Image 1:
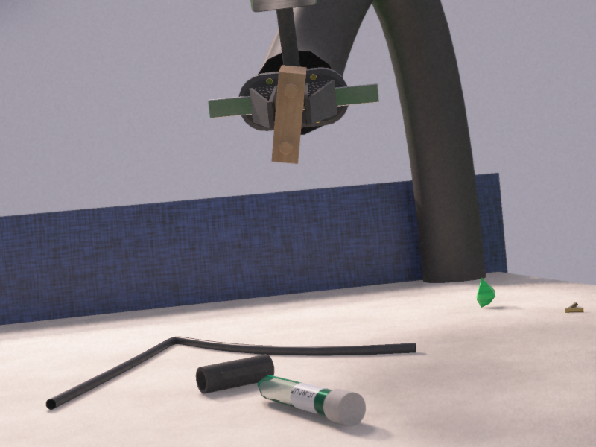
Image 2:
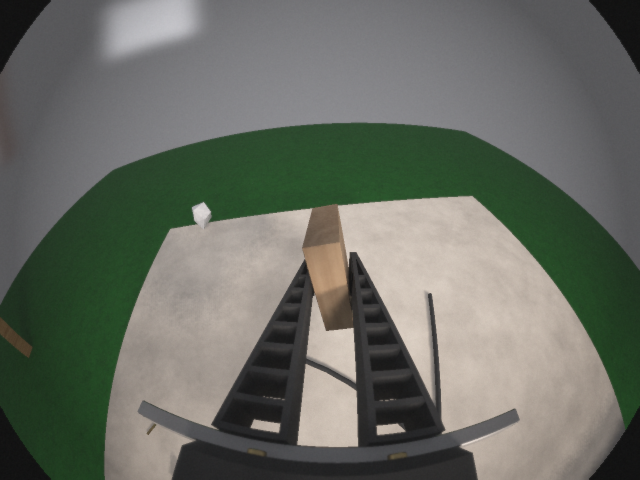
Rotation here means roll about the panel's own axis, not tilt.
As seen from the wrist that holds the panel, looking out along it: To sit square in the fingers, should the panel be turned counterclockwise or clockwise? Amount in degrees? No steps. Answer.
clockwise, 11°
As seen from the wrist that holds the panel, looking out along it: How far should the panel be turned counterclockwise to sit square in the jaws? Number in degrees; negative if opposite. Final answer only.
-11
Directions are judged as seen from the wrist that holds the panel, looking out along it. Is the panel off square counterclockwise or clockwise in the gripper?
counterclockwise
